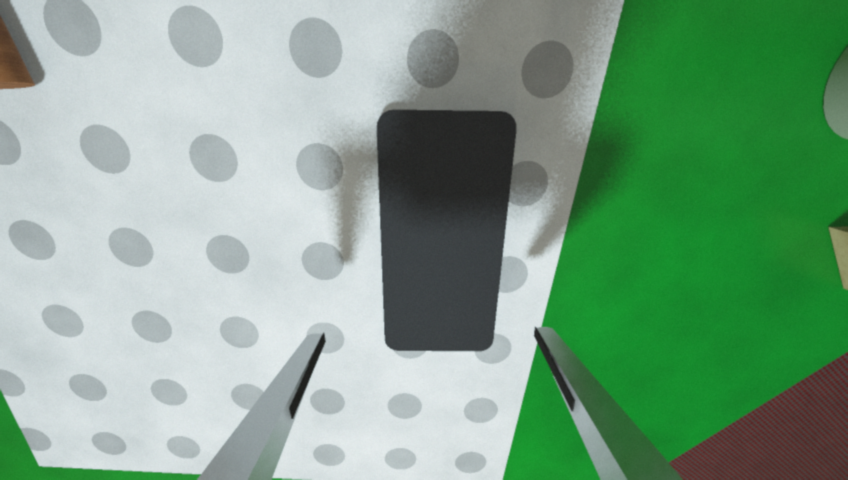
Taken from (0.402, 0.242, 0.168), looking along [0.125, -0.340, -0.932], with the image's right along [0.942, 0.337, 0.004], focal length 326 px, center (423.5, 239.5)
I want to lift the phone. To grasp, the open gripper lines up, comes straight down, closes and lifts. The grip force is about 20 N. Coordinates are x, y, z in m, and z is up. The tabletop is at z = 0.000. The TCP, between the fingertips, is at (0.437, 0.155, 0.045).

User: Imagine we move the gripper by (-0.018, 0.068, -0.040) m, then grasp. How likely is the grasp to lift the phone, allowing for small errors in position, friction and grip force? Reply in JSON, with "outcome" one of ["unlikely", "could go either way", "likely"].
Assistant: {"outcome": "likely"}
